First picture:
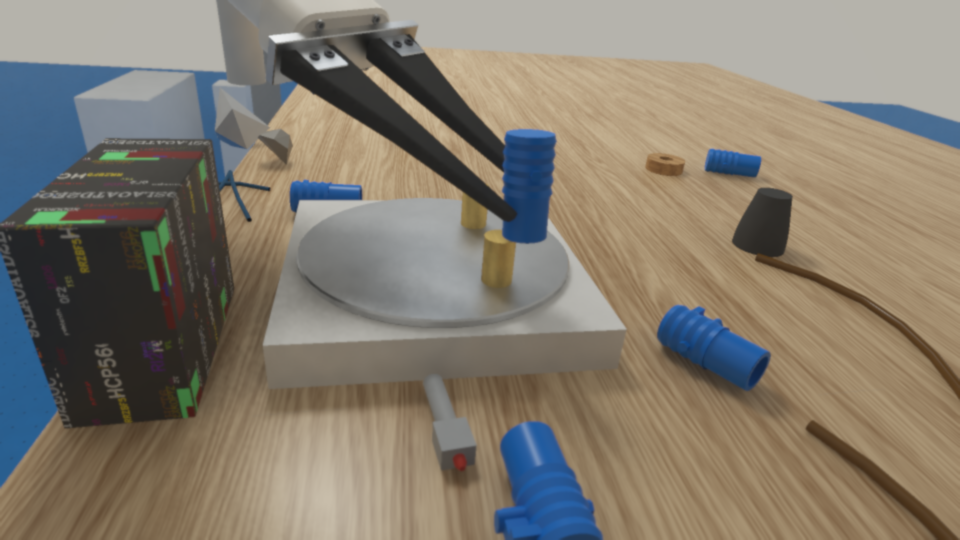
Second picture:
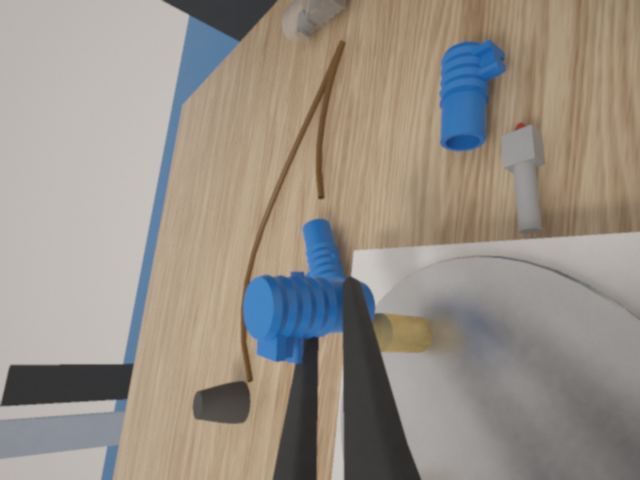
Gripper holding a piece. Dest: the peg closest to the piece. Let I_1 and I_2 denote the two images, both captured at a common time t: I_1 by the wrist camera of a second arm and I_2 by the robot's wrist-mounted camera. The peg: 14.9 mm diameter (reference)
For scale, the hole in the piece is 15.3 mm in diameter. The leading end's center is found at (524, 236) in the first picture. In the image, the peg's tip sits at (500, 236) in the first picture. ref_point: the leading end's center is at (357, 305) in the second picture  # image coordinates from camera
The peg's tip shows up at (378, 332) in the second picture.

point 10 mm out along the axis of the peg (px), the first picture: (502, 216)
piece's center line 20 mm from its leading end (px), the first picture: (527, 192)
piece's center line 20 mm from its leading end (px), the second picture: (318, 306)
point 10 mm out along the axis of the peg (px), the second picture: (359, 331)
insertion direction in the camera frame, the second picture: [0.80, 0.17, 0.58]
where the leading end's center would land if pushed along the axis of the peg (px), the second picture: (365, 306)
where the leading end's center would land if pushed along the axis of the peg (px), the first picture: (523, 244)
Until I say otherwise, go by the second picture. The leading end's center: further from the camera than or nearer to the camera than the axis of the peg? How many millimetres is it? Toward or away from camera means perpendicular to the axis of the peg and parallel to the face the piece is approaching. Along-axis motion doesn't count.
8 mm further
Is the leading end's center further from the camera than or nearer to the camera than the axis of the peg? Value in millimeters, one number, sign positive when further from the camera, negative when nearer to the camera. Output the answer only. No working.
8
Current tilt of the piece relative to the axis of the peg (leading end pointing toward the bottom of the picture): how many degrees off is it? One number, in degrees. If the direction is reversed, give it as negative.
-5
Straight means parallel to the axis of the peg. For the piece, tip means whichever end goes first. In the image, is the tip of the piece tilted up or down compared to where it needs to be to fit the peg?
up
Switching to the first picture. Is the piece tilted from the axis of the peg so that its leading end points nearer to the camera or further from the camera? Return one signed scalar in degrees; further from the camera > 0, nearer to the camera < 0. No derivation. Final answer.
-5
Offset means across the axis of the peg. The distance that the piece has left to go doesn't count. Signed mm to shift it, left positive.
11 mm
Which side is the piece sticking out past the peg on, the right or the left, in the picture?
right
